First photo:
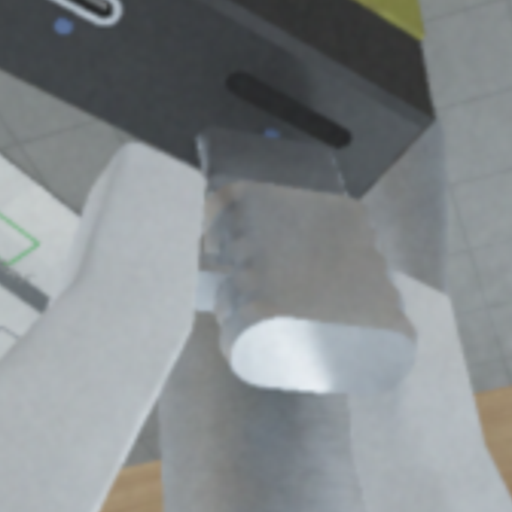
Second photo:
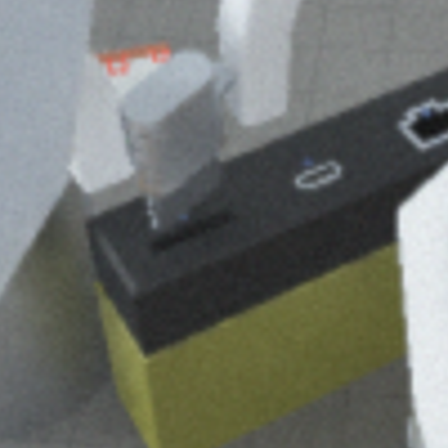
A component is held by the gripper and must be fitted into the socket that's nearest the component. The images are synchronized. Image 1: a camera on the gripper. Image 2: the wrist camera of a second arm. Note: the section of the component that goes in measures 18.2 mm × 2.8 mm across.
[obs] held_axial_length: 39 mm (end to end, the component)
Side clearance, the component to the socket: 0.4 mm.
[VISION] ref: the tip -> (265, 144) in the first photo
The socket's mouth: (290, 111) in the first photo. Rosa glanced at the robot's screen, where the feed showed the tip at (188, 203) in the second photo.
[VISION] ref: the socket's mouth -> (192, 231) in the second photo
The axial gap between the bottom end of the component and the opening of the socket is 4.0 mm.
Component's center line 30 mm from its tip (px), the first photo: (308, 297)
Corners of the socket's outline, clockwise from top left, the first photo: (236, 67), (357, 134), (340, 152), (221, 87)
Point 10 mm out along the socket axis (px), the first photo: (291, 159)
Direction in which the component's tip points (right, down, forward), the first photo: [-0.17, -0.63, 0.76]
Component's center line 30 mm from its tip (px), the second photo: (172, 116)
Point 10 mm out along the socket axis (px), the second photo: (187, 197)
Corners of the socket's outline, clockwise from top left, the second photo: (146, 243), (228, 208), (236, 219), (154, 255)
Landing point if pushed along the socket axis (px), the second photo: (190, 216)
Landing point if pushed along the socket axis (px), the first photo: (265, 126)
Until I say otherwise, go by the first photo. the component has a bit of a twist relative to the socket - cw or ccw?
ccw
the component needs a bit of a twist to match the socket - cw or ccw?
cw
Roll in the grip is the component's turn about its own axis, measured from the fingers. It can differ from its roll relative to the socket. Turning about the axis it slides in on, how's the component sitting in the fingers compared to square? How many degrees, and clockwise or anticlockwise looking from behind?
16.4 degrees anticlockwise
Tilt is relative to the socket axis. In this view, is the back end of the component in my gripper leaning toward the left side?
No
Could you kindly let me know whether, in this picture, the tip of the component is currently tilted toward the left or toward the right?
The tip is tilted toward the left.
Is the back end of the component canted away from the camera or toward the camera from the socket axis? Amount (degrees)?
Toward, 5.0°
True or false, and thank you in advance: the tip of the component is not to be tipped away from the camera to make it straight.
True
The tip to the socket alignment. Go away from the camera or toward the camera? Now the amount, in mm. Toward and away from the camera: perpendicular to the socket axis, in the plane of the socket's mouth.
Toward, 2 mm
